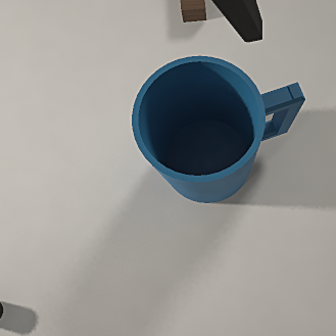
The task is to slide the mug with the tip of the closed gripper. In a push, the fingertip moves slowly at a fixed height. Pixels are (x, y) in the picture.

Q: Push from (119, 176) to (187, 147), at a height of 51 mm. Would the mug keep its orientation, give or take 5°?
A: Yes

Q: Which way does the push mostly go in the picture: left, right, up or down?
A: right
